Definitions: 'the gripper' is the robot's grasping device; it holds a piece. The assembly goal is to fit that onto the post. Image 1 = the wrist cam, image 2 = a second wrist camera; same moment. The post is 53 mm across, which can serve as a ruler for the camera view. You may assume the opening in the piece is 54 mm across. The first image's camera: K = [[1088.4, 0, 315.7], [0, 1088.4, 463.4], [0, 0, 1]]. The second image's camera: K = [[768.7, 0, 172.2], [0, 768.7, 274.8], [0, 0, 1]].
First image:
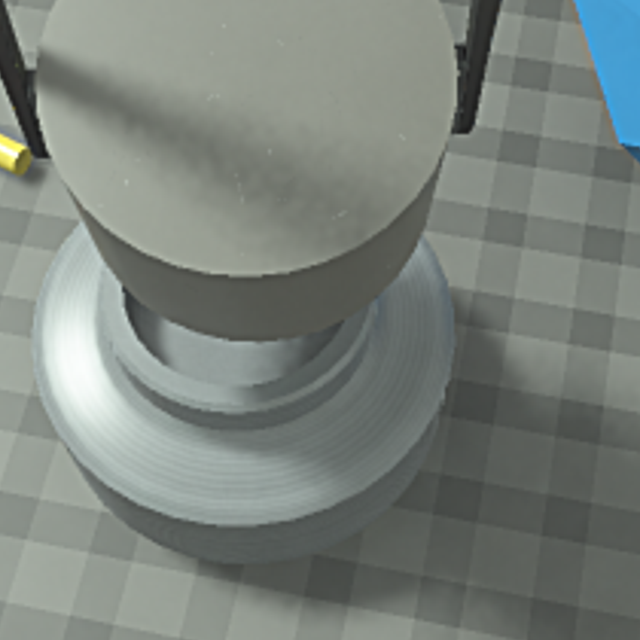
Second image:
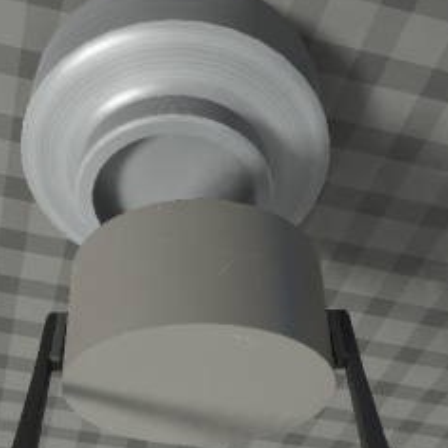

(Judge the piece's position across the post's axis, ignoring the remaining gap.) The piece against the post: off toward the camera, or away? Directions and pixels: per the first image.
away
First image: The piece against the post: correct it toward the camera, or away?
toward the camera
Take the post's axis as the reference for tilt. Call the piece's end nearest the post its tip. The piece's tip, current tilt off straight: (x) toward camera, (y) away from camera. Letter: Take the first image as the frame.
y
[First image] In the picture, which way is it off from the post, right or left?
right
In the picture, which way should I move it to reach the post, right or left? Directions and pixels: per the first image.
left
